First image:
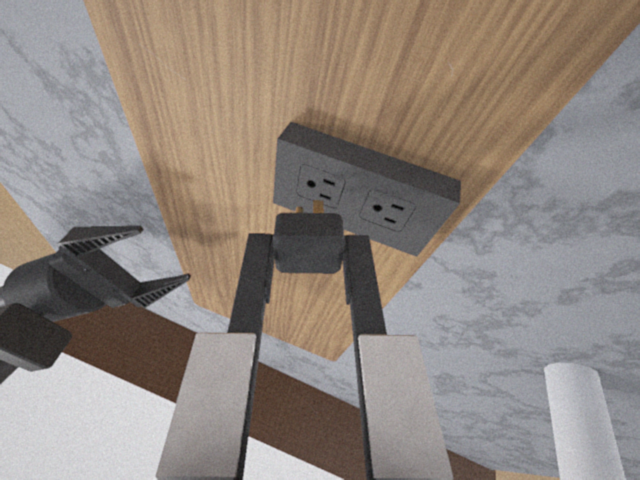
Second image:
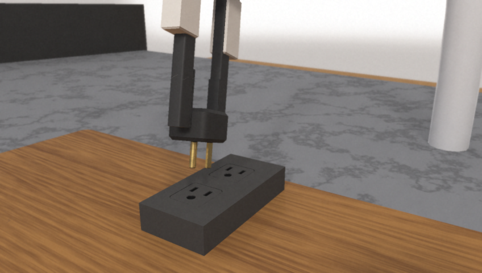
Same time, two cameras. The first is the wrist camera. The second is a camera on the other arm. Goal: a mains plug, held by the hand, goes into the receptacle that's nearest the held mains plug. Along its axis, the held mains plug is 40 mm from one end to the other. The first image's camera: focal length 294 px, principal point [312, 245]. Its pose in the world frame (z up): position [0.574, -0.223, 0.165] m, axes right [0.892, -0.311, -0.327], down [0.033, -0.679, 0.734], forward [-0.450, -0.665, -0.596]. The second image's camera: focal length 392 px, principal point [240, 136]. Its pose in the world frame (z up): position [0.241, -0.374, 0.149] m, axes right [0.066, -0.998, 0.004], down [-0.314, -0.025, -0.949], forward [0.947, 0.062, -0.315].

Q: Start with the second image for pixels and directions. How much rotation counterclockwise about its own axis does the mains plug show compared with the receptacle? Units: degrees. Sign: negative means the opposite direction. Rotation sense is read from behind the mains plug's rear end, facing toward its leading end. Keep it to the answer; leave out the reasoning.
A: +9
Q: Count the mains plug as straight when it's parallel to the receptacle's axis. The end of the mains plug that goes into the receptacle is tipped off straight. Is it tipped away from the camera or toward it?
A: toward
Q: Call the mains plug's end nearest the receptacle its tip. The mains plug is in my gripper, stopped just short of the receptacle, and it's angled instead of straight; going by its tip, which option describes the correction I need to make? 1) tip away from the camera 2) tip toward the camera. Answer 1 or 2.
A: 1
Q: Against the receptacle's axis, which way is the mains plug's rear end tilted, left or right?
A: right
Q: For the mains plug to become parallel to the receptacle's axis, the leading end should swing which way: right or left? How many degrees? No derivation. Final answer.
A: 6° right
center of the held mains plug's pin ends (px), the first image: [309, 208]
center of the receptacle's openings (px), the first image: [319, 187]
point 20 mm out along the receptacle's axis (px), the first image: [309, 207]
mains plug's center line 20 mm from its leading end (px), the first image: [309, 231]
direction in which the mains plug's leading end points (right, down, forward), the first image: [0.00, -0.73, 0.68]
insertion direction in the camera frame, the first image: [0.33, -0.73, 0.60]
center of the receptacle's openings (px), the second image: [196, 194]
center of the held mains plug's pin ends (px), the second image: [196, 167]
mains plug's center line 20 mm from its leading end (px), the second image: [198, 139]
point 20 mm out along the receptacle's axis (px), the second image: [195, 168]
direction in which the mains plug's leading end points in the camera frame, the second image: [-0.07, 1.00, -0.01]
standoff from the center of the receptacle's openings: 20.5 mm
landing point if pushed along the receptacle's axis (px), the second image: [197, 194]
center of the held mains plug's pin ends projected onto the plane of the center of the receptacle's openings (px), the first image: [319, 188]
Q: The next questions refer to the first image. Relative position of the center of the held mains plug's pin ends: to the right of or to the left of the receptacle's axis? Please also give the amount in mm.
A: 0.3 mm right
